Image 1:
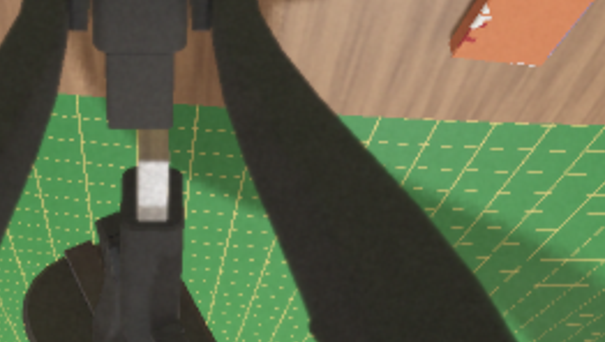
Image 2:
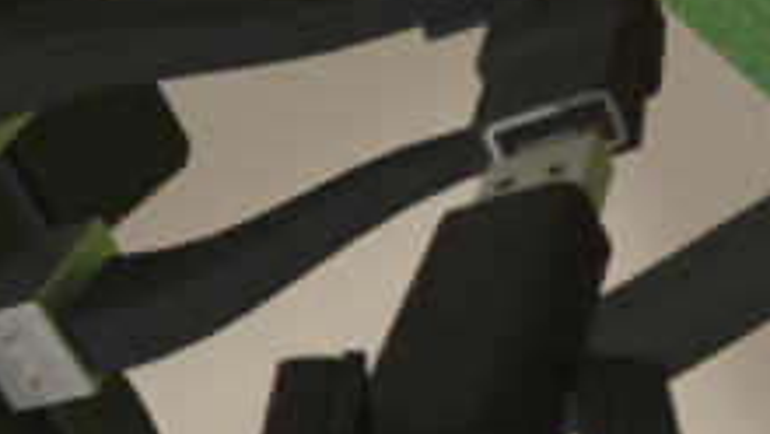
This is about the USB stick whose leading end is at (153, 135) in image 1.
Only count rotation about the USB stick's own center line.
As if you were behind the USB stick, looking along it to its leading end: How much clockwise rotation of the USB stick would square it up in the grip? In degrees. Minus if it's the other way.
25.8

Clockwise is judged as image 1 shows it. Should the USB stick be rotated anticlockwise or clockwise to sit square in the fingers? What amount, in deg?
Anticlockwise, 25.8°

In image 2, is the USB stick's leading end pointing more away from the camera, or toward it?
Away

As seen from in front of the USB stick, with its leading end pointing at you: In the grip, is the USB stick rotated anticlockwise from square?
No

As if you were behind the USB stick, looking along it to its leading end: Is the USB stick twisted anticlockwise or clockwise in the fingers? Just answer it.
Anticlockwise
